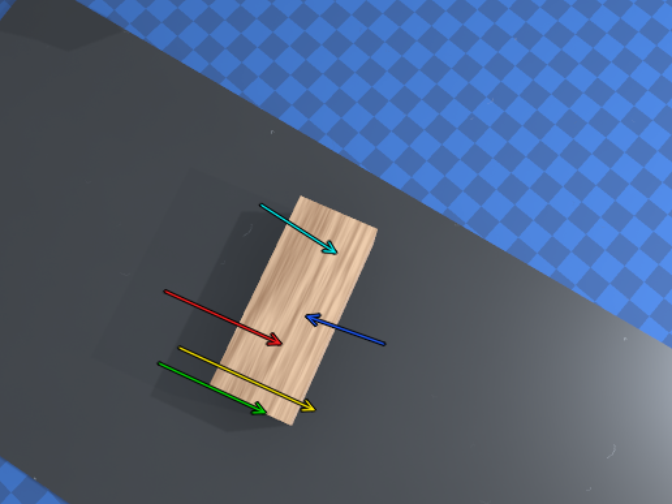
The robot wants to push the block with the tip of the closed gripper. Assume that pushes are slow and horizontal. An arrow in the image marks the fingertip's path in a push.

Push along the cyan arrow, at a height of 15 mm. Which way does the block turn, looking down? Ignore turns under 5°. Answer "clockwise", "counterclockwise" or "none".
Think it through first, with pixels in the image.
The push goes from [261, 204] to [334, 252].
In the image, it goes mostly right.
The center of mass is at [296, 311].
The push's line passes above the center of mass.
Pushing right, above the center of mass, turns it clockwise.
Answer: clockwise
